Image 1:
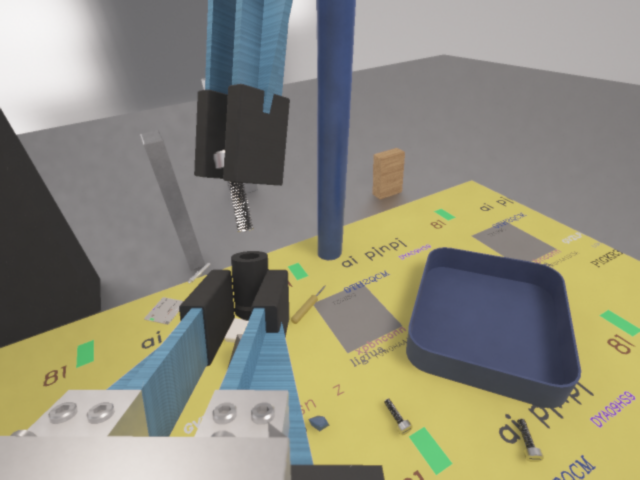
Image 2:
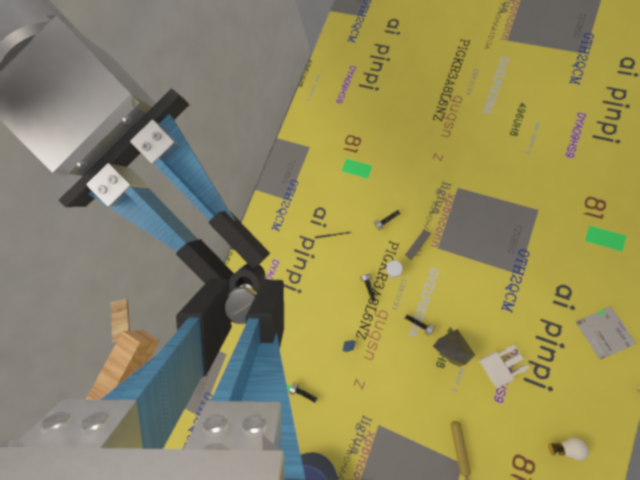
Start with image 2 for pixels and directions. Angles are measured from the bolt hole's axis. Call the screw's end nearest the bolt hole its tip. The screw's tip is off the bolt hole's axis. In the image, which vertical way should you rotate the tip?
Up
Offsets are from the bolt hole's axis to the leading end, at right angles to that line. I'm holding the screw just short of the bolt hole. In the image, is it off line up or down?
down
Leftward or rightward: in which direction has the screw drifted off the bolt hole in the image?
Rightward
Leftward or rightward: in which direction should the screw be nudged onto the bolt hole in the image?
Leftward
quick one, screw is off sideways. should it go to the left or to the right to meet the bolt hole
to the left
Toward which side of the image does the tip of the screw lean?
Left
